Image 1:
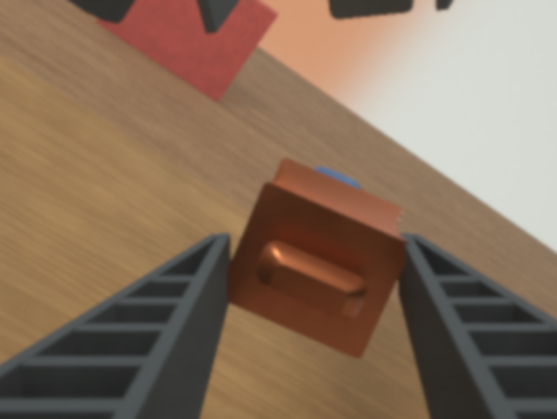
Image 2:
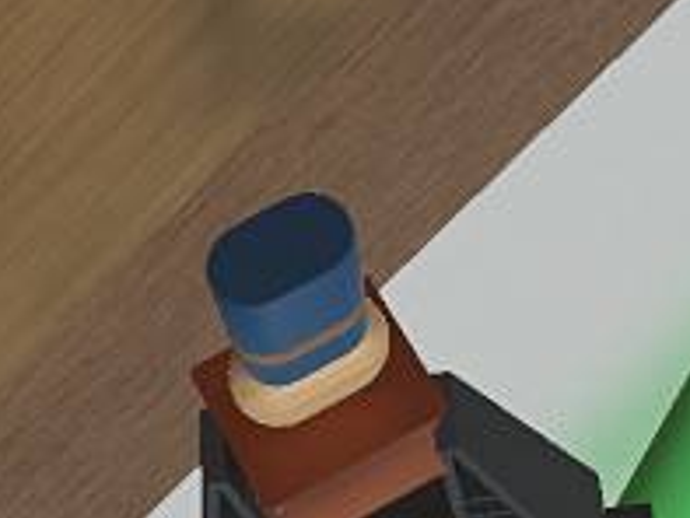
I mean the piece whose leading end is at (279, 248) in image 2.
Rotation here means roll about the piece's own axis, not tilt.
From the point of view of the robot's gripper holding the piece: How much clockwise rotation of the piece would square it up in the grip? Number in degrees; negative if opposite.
-23
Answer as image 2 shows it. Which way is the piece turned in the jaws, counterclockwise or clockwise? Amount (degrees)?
23 degrees counterclockwise
